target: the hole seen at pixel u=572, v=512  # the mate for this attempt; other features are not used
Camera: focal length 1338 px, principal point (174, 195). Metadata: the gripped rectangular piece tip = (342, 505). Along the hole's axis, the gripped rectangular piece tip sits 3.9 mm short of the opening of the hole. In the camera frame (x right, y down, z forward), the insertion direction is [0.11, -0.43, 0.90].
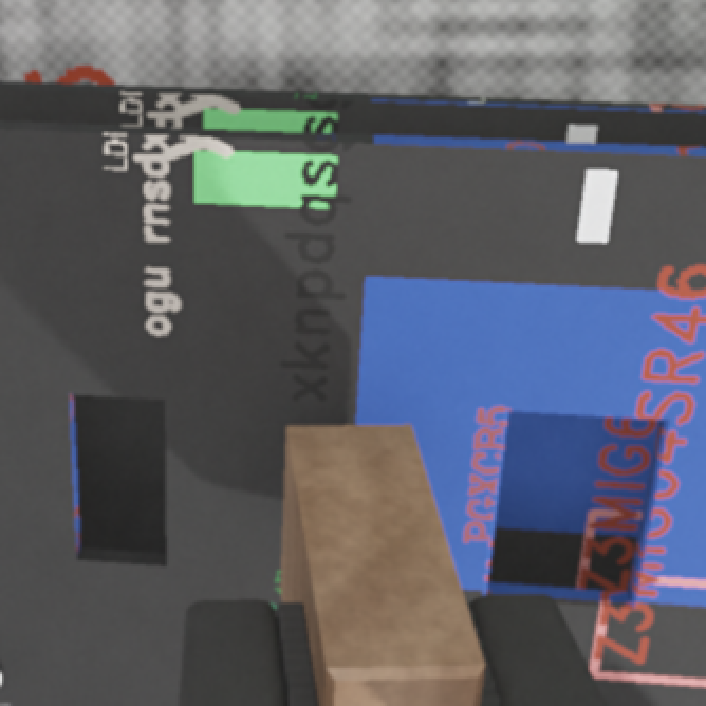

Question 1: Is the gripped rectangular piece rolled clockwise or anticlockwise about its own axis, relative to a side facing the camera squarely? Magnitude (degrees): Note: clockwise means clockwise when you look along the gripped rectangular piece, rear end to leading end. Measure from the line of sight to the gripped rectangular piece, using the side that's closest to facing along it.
12.2 degrees clockwise

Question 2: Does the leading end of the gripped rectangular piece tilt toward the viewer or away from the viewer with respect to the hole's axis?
toward

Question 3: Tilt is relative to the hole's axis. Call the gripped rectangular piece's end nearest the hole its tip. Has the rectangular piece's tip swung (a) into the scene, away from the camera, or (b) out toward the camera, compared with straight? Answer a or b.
b

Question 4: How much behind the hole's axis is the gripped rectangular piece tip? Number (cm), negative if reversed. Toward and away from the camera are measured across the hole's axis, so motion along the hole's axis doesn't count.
-0.63

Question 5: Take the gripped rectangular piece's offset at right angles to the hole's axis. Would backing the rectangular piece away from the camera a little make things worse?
No

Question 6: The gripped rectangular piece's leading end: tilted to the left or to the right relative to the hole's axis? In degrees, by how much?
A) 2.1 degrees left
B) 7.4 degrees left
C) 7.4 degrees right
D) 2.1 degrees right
B
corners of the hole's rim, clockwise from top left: (509, 412), (665, 422), (631, 605), (486, 595)
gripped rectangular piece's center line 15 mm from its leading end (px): (365, 614)
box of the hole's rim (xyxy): [486, 412, 665, 605]
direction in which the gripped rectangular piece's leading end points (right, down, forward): [-0.02, -0.44, 0.90]
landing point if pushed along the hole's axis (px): (342, 480)
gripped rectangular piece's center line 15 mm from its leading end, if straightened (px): (343, 612)
